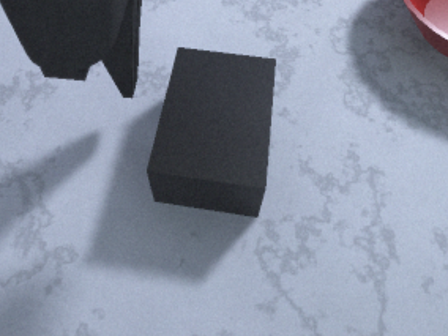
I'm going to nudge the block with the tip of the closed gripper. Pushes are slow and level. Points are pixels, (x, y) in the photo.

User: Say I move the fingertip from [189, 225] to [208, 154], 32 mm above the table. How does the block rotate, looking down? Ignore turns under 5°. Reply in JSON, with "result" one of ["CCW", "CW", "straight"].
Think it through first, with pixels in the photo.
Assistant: In the photo, it goes mostly up.
The center of mass is at [216, 129]. Projected to the push's height, it's at [216, 116].
The push's line passes through the center of mass.
Pushing up, through the center of mass, slides it with almost no turn.
Answer: {"result": "straight"}
